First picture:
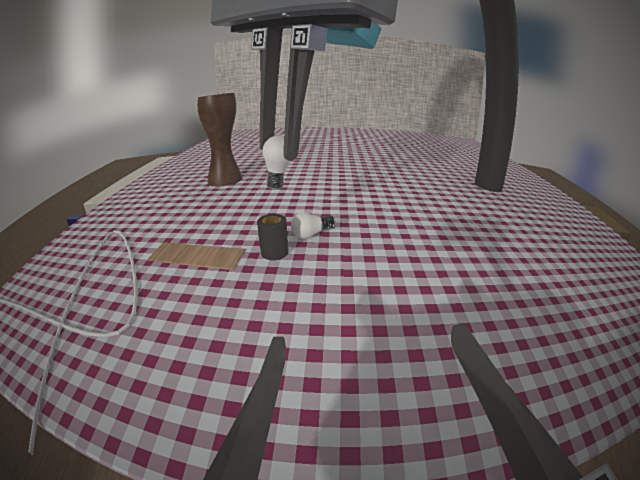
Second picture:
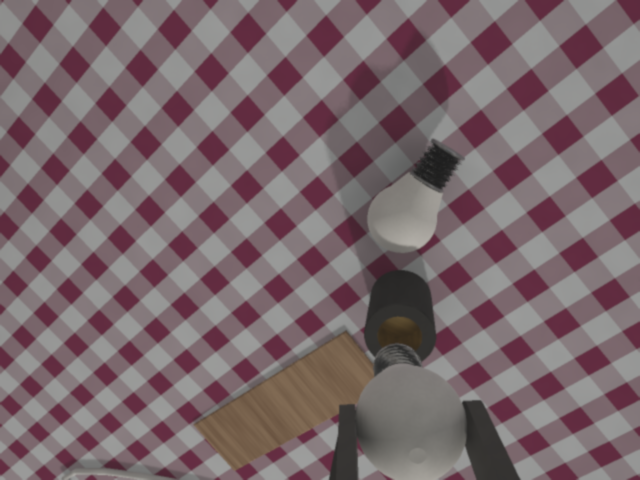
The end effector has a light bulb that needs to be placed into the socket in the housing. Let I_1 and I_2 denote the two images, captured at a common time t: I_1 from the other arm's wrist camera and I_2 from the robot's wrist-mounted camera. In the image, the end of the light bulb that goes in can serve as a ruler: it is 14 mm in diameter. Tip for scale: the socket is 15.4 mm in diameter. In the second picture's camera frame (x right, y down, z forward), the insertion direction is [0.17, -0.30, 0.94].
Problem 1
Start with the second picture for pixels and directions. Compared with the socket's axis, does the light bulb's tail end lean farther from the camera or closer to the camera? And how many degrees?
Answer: closer, 7°

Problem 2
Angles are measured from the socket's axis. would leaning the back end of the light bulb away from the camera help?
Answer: yes

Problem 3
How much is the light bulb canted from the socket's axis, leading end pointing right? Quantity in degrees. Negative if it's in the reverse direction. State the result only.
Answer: -7

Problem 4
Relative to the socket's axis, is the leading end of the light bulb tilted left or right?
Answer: left

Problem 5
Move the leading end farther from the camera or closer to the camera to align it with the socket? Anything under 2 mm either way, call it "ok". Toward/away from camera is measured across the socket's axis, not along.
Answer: farther
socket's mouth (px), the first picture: x=271, y=219
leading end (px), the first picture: x=274, y=186
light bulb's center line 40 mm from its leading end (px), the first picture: x=280, y=138
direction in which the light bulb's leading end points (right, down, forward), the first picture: [-0.17, 0.85, 0.50]
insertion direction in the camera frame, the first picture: [0.00, 0.86, 0.52]
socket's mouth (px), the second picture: x=399, y=336
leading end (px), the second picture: x=396, y=365
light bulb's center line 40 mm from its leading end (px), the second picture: x=416, y=450
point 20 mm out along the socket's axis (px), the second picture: x=398, y=368
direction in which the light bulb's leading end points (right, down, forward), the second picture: [0.06, -0.18, 0.98]
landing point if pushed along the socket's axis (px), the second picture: x=398, y=320
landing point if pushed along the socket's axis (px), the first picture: x=276, y=217

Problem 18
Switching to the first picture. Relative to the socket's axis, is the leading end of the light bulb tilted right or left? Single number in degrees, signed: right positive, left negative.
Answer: -10

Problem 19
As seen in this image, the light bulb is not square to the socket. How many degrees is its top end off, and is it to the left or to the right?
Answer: 10 degrees, to the right
